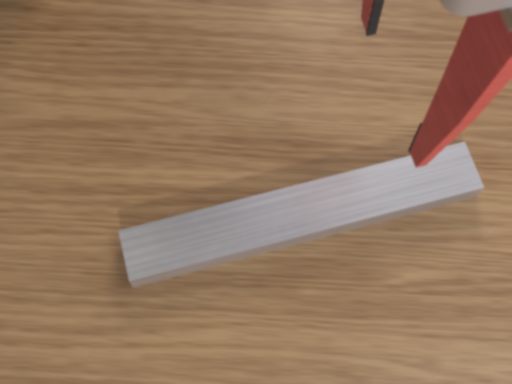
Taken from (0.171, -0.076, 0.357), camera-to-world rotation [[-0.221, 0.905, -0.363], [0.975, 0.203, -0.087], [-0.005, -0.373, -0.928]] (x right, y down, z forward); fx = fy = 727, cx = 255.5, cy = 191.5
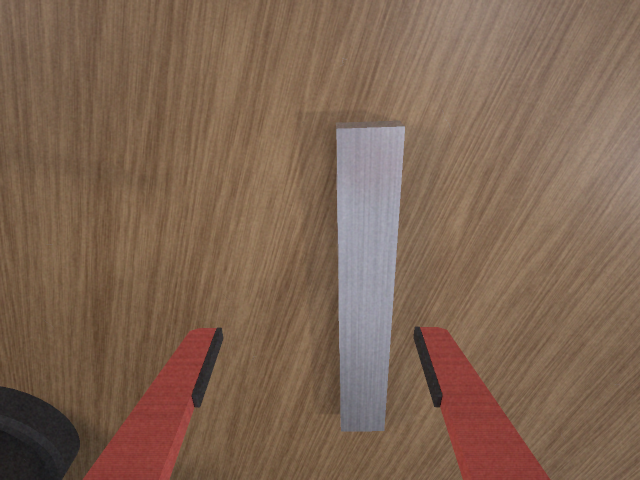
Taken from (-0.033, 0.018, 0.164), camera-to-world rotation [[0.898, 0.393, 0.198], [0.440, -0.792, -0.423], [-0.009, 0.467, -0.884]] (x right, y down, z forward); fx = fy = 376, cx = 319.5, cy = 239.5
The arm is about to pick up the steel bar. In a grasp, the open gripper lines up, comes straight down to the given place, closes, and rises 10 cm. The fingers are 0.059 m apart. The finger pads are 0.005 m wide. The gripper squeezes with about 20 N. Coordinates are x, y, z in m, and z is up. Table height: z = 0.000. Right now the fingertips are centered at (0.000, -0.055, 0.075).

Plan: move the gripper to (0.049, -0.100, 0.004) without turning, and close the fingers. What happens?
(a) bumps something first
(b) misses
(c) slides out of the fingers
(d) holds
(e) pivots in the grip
d
